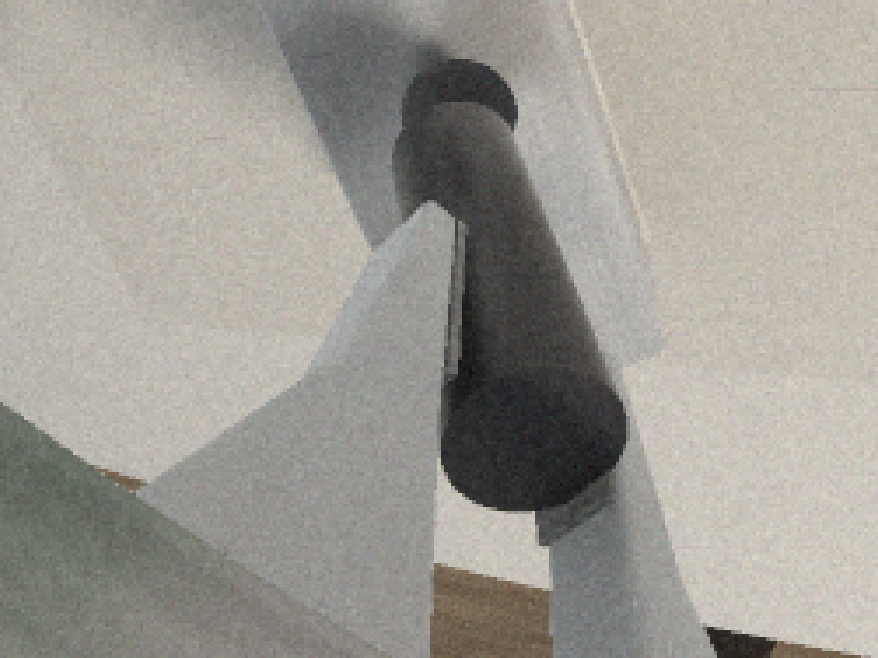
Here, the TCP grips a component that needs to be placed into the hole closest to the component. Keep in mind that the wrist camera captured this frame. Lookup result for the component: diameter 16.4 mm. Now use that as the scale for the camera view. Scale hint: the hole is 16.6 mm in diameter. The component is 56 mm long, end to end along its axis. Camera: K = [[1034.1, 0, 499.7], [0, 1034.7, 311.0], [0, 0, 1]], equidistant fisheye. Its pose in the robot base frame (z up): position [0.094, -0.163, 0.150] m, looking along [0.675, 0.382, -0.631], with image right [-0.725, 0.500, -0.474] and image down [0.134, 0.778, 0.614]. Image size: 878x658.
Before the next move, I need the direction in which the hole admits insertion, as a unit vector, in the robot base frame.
[0.49, -0.11, -0.87]
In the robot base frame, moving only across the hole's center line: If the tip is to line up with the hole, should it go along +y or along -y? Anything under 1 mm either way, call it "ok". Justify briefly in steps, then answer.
Move right ≈ 0.0 mm, along [-0.67, 0.59, -0.45]
Move farther from the camera ≈ 0.0 mm, along [0.56, 0.80, 0.21]
y: 0.0 × 0.59 + 0.0 × 0.8 = 0.0 mm
Answer: ok
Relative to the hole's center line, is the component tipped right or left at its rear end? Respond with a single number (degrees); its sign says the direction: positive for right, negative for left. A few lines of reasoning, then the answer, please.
Tip at [454, 158]
50 mm back along its center line: [523, 403]
If it were straight, that would be at [433, 399]
The difference has a component of 90.2 px right
At about 11.25 px/mm, that's 90.2 / 11.25 = 8.0 mm
Its rear end leans asin(8.0 / 50) = 9° that way, so its tip points left
Answer: 9
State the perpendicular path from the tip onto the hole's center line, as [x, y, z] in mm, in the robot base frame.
[0.0, 0.0, 0.0]
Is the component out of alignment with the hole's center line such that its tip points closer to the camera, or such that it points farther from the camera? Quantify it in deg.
0°
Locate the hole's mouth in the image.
[459, 113]
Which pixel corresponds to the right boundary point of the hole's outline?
[516, 119]
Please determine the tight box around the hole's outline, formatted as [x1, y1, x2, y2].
[401, 59, 517, 166]
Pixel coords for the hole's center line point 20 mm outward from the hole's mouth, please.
[453, 174]
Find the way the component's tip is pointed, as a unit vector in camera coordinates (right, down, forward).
[-0.16, -0.56, 0.81]
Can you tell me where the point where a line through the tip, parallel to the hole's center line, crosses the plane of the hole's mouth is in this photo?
[459, 113]
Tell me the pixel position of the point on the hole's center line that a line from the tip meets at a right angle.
[454, 158]
